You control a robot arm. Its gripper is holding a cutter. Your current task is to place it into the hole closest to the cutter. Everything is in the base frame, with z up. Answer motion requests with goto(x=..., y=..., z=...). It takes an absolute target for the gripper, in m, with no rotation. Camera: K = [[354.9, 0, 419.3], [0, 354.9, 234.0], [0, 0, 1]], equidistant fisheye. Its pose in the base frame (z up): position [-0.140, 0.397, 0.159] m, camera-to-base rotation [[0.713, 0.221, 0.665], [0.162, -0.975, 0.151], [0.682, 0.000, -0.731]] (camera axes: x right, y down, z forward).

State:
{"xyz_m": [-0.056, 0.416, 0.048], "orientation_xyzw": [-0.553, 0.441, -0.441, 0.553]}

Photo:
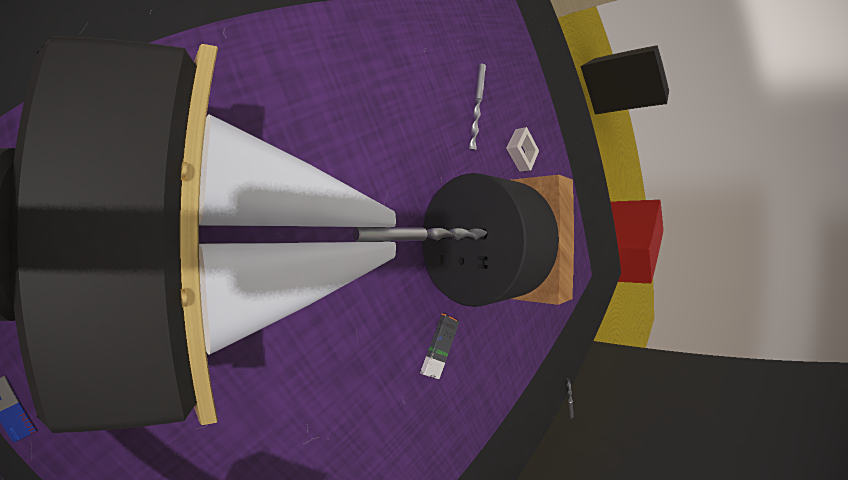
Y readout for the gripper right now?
0.416

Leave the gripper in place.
goto(x=-0.056, y=0.416, z=0.048)

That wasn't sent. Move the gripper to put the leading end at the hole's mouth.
goto(x=-0.056, y=0.416, z=0.048)
